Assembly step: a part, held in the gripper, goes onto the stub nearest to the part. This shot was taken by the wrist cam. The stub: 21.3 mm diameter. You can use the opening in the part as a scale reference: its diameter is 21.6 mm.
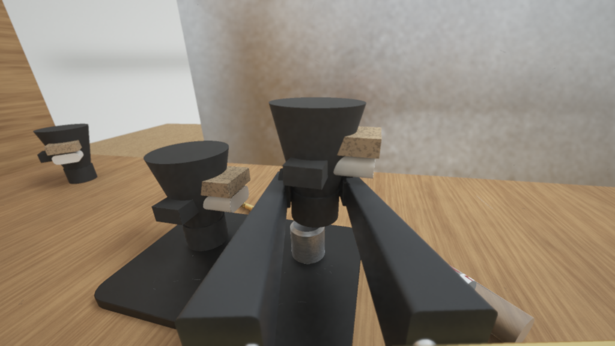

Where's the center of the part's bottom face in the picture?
(314, 214)
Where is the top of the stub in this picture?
(307, 223)
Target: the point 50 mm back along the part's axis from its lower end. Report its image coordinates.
(316, 134)
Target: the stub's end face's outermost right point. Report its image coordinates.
(321, 223)
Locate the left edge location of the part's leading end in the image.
(291, 214)
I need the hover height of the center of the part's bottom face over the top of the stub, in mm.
4.7 mm
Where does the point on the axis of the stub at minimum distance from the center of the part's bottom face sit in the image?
(306, 216)
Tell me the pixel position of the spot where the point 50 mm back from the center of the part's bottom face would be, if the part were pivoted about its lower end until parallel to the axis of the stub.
(312, 134)
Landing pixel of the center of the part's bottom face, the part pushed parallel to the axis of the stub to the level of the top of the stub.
(314, 221)
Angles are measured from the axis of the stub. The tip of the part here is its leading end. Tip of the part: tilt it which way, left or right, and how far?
2.1° to the right
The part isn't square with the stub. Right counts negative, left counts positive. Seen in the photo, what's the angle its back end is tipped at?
-2.1°
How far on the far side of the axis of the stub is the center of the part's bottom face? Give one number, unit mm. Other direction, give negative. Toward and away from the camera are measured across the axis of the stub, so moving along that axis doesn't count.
+2.5
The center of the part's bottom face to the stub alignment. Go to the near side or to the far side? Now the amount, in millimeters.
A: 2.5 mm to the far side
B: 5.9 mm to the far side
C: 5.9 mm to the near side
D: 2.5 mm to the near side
D
